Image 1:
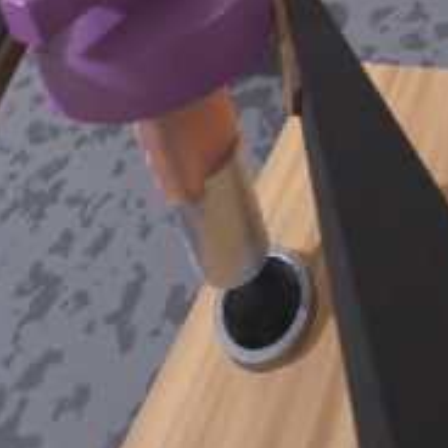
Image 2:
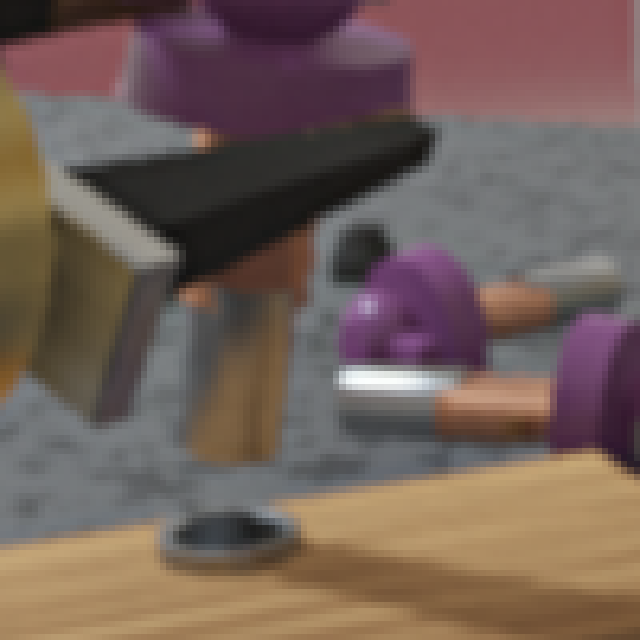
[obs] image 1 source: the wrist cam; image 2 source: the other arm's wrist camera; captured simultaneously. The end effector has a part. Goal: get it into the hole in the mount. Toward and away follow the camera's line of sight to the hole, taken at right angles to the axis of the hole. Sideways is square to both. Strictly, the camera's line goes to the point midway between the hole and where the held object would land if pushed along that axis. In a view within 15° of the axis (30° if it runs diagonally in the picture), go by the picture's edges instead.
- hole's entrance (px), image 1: (260, 298)
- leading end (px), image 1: (231, 250)
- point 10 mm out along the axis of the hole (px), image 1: (238, 268)
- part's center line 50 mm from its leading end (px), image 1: (160, 40)
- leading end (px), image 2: (227, 444)
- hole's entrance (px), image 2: (227, 529)
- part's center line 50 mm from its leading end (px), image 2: (264, 112)
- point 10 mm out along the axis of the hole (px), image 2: (221, 466)
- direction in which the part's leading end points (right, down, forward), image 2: [-0.07, 0.91, 0.41]
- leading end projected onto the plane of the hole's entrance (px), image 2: (235, 526)
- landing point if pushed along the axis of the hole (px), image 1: (260, 289)

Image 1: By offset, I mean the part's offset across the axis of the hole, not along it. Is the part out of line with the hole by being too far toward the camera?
No

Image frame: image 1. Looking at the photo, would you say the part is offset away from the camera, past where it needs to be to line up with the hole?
Yes
